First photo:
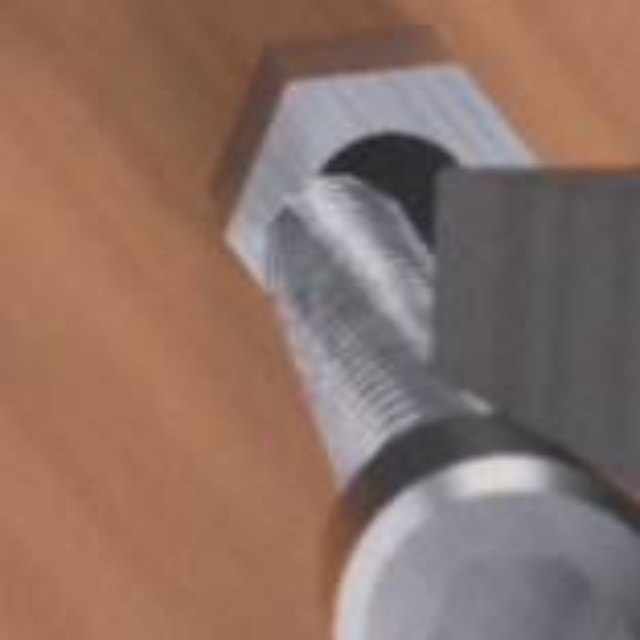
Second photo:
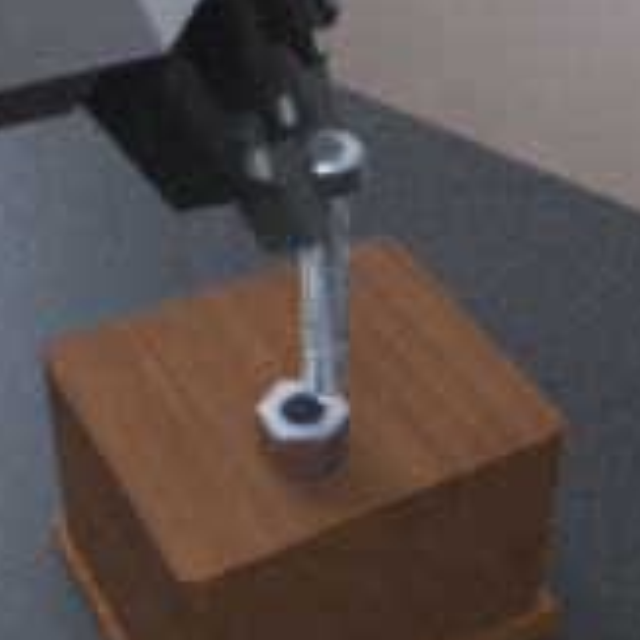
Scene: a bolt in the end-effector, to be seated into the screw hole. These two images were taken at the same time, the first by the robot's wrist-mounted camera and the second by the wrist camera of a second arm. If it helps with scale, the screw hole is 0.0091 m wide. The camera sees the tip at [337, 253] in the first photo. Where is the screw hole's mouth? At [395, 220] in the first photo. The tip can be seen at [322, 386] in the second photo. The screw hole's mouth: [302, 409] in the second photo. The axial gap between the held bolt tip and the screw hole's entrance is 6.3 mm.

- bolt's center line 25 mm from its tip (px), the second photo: [324, 280]
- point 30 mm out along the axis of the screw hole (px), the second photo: [302, 285]
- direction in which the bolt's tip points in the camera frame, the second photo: [-0.07, 0.78, 0.63]
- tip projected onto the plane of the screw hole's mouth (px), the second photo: [322, 410]
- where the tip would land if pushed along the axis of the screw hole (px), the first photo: [323, 223]

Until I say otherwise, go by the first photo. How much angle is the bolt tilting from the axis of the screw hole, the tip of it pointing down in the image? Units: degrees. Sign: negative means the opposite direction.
0

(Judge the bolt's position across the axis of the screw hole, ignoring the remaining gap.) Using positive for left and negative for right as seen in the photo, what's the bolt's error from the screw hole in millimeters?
+3.7 mm

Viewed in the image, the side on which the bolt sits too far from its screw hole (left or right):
Left

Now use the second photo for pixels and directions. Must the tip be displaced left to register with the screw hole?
yes

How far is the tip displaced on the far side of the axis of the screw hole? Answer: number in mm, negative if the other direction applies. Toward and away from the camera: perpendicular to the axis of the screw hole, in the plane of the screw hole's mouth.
-0.3
